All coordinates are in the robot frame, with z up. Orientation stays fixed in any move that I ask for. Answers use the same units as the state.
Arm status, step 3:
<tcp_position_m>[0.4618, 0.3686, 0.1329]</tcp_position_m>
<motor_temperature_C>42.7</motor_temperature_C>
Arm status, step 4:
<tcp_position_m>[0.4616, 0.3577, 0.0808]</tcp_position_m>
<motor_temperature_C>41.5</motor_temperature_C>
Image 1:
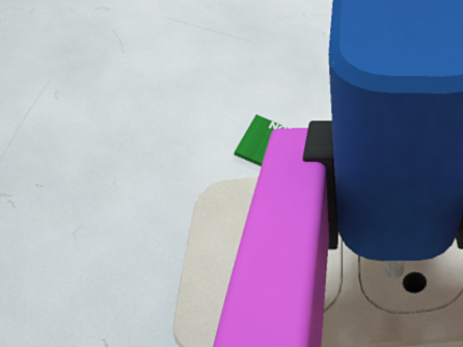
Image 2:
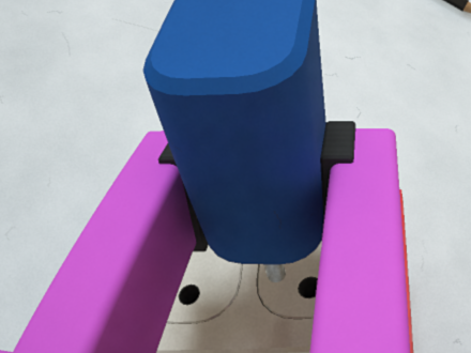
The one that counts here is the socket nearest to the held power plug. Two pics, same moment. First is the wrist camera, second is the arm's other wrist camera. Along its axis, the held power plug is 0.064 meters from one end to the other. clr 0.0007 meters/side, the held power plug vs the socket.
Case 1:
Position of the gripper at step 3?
[0.4618, 0.3686, 0.1329]

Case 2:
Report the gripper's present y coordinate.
0.3577
